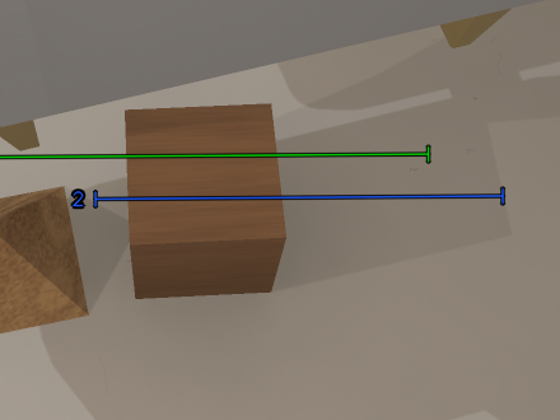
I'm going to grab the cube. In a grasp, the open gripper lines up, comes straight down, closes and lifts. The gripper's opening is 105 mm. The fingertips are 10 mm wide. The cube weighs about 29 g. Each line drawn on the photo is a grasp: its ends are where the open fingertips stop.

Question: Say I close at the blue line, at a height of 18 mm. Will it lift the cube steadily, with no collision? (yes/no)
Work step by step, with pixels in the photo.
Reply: Open fingertips: (95, 199) and (502, 195)
Way in: clear.
The fingers overlap it by 18 mm from their tips.
Width at the pads: 35 mm
Once gripped, the pads press on it head-on.
Weight: about 29 g
Center of mass: (200, 204), 2 mm horizontally from the middle of where it's gripped
The pads can hold that.
Answer: yes
